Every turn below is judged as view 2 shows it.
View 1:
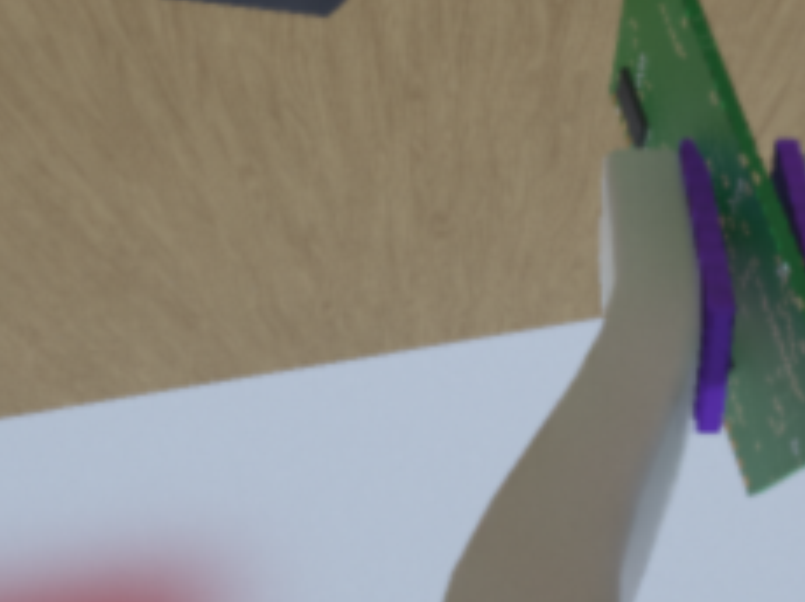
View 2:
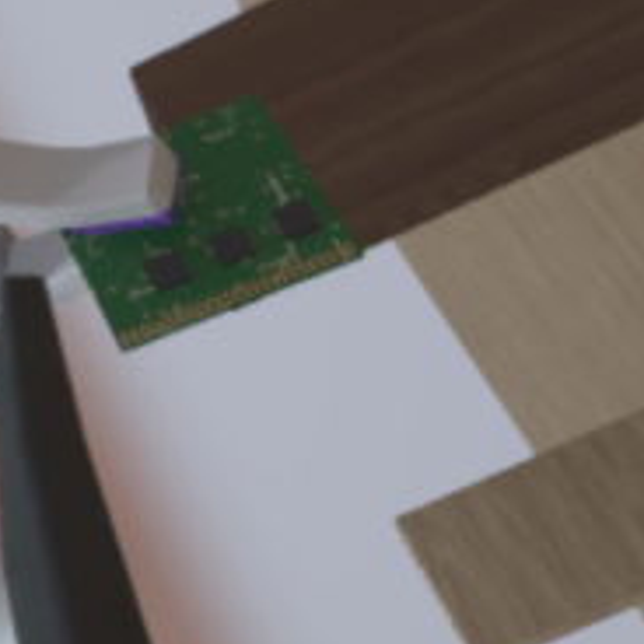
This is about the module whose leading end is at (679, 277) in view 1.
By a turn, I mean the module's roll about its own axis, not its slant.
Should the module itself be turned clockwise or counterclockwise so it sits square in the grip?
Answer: counterclockwise
